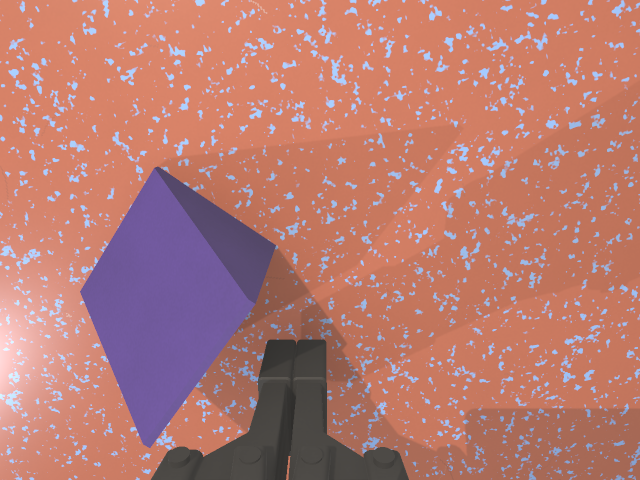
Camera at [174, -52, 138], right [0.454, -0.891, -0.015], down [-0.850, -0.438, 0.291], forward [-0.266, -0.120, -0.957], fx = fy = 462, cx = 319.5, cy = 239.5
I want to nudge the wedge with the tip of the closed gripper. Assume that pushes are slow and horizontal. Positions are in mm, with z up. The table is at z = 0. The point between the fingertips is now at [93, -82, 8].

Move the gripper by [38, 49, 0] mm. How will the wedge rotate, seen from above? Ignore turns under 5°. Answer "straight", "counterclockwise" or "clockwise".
counterclockwise

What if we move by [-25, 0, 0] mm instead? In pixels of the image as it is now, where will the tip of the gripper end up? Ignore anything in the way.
[264, 433]

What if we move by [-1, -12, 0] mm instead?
[328, 391]

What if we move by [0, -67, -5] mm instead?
[468, 443]

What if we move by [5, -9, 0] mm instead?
[328, 375]
